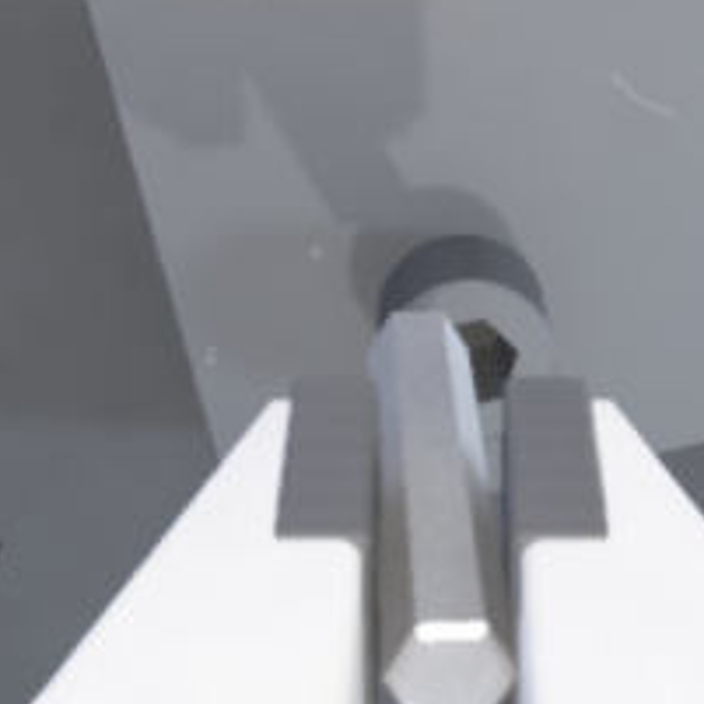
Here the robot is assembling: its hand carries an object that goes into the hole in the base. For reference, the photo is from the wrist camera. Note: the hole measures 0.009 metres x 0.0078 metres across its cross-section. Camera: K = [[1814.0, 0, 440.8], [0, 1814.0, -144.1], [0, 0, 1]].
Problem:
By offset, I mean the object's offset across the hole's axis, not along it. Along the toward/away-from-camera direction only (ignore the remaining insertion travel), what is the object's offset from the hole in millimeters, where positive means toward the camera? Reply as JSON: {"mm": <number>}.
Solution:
{"mm": 5.0}
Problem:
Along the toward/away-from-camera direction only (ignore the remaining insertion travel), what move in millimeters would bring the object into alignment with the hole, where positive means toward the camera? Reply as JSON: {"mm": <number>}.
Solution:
{"mm": -5.0}
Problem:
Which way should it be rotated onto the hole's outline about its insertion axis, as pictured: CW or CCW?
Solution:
CCW
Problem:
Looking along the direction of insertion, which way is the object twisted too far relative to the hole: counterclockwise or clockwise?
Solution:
clockwise
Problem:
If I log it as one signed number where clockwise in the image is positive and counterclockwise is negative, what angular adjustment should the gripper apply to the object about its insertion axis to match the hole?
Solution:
-13°
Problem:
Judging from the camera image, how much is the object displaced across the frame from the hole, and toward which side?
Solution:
4.2 mm toward the left
